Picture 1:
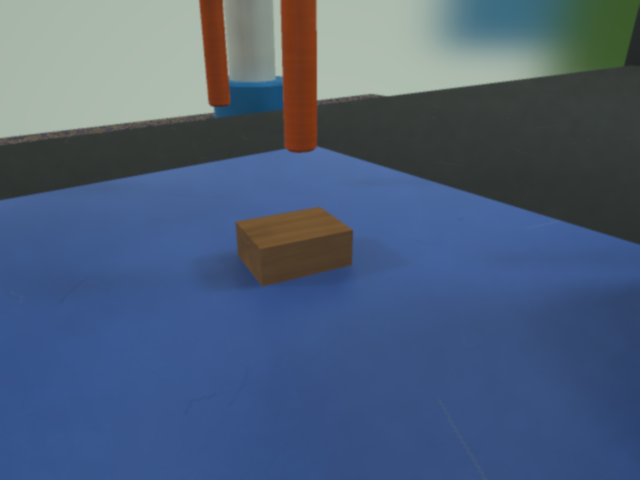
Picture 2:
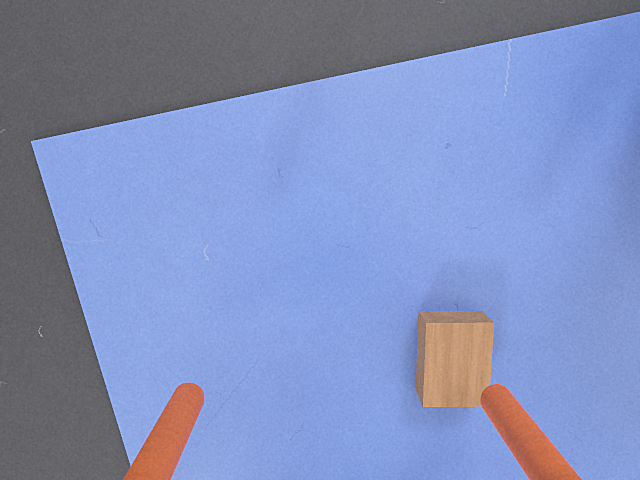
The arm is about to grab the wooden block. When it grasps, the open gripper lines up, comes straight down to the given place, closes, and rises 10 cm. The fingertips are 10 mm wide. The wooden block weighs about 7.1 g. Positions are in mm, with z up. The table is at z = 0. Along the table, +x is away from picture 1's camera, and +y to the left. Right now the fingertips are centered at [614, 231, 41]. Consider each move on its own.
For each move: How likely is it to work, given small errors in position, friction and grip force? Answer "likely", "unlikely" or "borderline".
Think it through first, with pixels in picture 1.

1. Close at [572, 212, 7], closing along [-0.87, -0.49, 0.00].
Open fingertips: [249, 204] and [365, 298]
Their height above the table: 7 mm
Way in: clear.
The fingers overlap it by 6 mm from their tips.
Width at the pads: 24 mm
Once gripped, the pads press on it head-on.
Weight: about 7.1 g
Center of mass: [293, 243], 1 mm horizontally from the middle of where it's gripped
The pads can hold that.
Answer: likely

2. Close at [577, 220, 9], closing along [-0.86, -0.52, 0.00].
Open fingertips: [229, 197] and [340, 284]
Their height above the table: 9 mm
Way in: clear.
The fingers overlap it by 5 mm from their tips.
Width at the pads: 25 mm
Once gripped, the pads press on it about 5° from head-on.
Weight: about 7.1 g
Center of mass: [293, 243], 4 mm horizontally from the middle of where it's gripped
The pads can hold that.
Answer: likely
